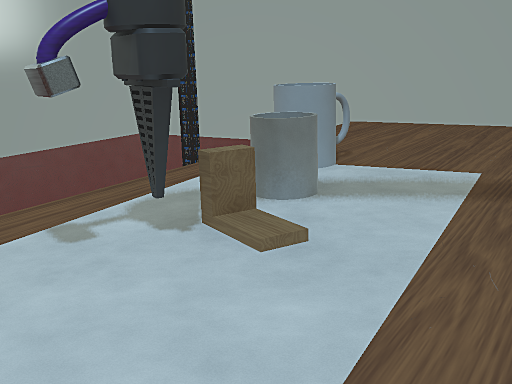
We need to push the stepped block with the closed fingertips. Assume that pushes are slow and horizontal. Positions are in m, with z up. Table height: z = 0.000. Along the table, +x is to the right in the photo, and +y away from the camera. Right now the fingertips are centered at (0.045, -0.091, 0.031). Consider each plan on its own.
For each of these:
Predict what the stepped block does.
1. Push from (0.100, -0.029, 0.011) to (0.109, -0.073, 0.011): It slides along with almost no turn.
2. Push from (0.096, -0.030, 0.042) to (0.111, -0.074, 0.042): It slides along with almost no turn.
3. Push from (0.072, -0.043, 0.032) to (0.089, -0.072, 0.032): It slides, and turns counterclockwise by about 15° (seen from above).
